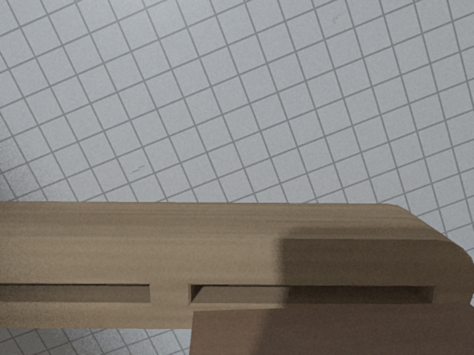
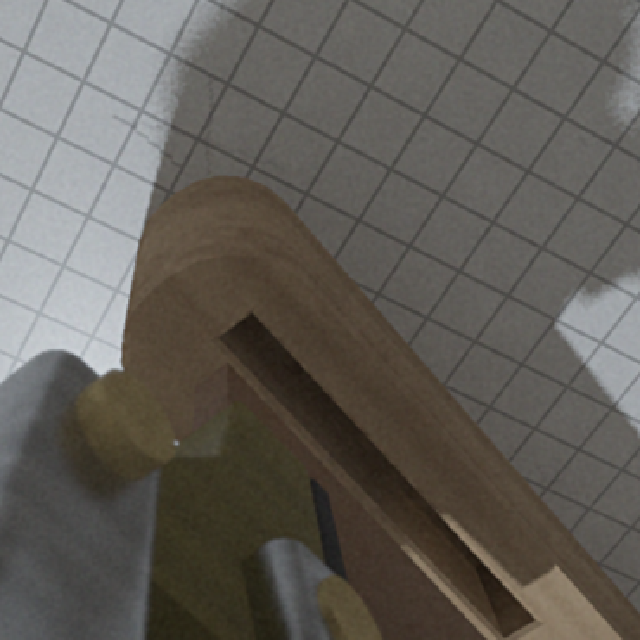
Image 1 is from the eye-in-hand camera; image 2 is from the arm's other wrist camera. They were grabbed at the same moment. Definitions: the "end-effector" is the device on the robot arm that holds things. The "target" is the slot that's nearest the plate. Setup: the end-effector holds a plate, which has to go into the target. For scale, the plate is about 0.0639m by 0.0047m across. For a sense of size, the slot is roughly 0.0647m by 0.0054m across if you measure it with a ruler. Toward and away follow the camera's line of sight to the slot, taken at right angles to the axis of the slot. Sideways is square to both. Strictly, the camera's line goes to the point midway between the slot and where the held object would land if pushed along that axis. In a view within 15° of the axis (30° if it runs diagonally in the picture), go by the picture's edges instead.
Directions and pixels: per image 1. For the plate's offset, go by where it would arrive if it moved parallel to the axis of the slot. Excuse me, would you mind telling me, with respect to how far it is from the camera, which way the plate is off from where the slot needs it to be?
Too near the camera

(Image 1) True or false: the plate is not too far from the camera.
True

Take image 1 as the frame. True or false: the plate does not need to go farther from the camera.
False

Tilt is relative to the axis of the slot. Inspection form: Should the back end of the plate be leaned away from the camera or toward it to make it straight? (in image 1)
The back end should be leaned 1.6° toward the camera.

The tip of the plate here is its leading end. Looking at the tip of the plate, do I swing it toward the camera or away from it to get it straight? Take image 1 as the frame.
Away

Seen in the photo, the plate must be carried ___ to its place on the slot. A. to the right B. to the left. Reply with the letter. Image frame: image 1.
B

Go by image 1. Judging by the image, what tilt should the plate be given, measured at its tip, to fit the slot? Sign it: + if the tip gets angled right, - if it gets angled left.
2.7°

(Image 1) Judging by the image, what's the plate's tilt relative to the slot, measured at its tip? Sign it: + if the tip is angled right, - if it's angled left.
-2.7°

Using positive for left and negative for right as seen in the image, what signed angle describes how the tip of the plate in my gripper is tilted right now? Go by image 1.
2.7°
